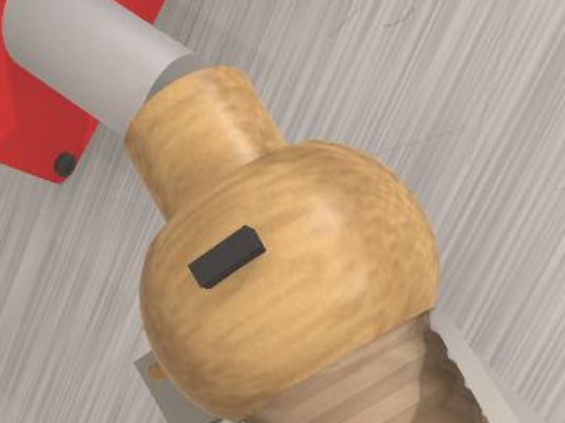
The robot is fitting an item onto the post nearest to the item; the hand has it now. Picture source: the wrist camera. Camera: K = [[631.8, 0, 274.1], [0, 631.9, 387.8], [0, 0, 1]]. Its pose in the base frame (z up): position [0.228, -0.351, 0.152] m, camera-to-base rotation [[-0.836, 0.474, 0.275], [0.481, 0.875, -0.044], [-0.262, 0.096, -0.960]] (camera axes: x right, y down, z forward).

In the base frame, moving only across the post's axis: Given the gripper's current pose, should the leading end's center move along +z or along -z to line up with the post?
-z
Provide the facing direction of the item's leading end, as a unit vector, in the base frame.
[0.03, -1.00, 0.00]
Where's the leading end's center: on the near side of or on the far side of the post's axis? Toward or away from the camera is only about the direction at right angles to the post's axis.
near side
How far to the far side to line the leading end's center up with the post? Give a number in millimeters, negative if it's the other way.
5.2
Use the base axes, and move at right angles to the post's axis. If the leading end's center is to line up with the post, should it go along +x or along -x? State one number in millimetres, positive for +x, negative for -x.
-0.4
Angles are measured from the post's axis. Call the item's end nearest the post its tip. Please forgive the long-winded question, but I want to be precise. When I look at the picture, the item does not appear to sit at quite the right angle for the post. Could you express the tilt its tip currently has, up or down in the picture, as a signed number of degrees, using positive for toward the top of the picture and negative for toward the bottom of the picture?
+24°
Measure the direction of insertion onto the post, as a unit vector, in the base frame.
[0.43, -0.90, 0.00]
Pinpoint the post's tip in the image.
(174, 107)
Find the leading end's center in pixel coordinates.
(187, 117)
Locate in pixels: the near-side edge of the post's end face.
(149, 90)
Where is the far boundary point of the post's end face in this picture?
(195, 121)
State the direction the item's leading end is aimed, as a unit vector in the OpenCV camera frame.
[-0.50, -0.86, 0.05]
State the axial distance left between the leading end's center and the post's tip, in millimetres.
6.1
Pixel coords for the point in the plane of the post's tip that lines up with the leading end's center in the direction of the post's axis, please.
(161, 100)
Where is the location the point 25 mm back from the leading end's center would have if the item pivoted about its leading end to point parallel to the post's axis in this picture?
(298, 192)
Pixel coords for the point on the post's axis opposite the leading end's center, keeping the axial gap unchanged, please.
(199, 124)
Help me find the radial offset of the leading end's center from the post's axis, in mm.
5.2
